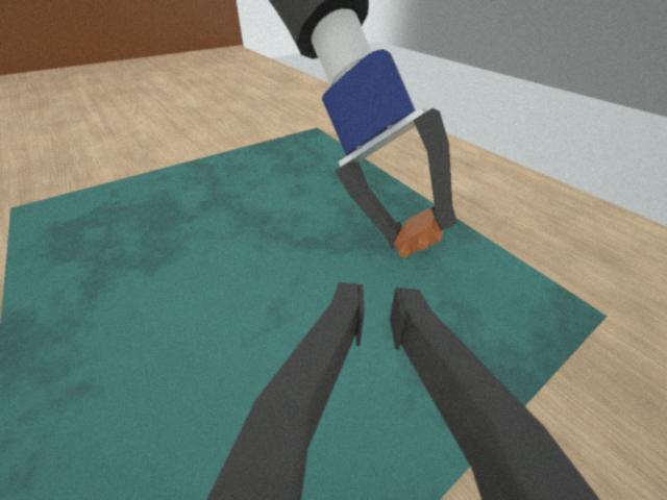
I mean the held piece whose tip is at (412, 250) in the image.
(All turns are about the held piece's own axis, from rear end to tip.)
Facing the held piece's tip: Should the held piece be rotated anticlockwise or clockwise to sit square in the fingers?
clockwise
